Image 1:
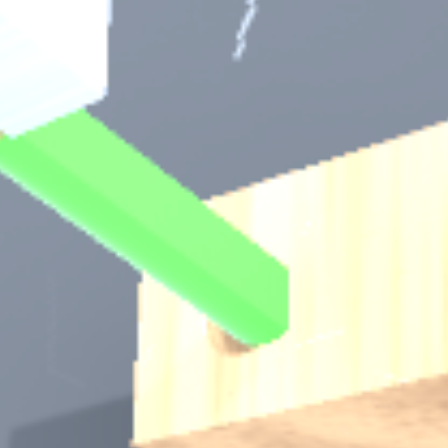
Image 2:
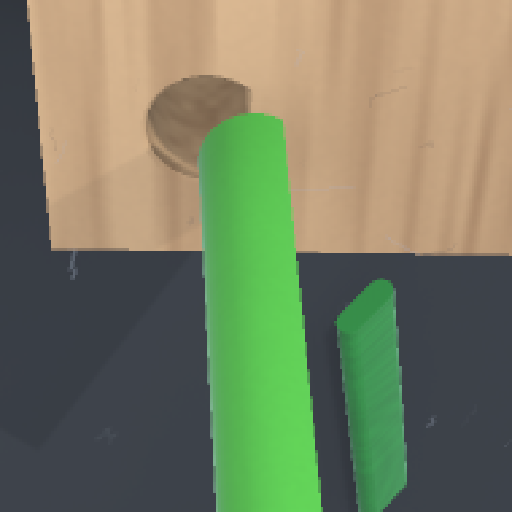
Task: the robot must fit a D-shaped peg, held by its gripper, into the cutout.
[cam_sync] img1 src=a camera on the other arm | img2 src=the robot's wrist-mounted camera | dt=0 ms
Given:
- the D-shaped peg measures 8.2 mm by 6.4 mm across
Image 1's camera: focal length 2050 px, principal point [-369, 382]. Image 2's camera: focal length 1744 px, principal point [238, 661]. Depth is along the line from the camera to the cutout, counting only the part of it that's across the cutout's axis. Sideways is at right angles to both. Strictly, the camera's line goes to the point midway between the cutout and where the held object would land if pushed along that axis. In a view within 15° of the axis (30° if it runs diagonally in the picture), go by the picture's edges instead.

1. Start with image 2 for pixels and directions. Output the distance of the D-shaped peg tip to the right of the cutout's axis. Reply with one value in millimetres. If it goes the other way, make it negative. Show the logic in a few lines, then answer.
Tip at [252, 159], cutout at [207, 132]
Gap along the axis ≈ 1.5 mm
Pushed straight in, it lands at [252, 146]
Its miss has a component of 45.5 px to the right
Scale that way ≈ 13.21 px/mm
Offset = 45.5 / 13.21 = 3.4 mm
Final answer: 3.4
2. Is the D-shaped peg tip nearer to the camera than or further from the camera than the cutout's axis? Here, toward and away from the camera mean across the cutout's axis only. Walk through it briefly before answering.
Image 2: tip at [252, 159], cutout at [207, 132]
Image 1: tip at [265, 305], cutout at [244, 307]
Let g be the gap along the axis, d the offset away from image 2's camera, and s the offset to the right in image 2
s ≈ 3.4 mm
In image 2 it looks 1.9 mm out along the axis: 0.62 g + 0.79 d - 0.02 s = 1.9
In image 1 it looks -1.6 mm out along the axis: 0.68 g - 0.46 d - 0.57 s = -1.6
Solving: g = 1.4 mm, d = 1.4 mm
Final answer: Further
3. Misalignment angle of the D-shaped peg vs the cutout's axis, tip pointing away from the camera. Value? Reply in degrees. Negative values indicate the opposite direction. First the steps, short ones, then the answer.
If it were straight, the D-shaped peg would be seen about 39° from end-on
It's seen about 37° from end-on
Its tail end leans 39 - 37 = 2° nearer to the camera, so its tip points further from the camera
Final answer: 2
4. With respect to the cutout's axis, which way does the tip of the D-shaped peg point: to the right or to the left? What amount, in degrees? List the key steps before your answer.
Tip at [252, 159]
30 mm back along its center line: [275, 446]
If it were straight, that would be at [251, 457]
The difference has a component of 23.6 px to the right
At about 15.3 px/mm, that's 23.6 / 15.3 = 1.5 mm
Its tail end leans asin(1.5 / 30) = 3° that way, so its tip points to the left
Final answer: 3° left
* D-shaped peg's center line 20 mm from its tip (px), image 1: [142, 214]
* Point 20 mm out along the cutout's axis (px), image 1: [112, 227]
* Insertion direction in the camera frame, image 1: [0.77, 0.34, 0.55]
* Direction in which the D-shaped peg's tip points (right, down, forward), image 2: [-0.04, -0.80, 0.60]
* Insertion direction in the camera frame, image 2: [0.01, -0.82, 0.58]
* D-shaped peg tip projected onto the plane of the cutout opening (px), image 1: [275, 311]
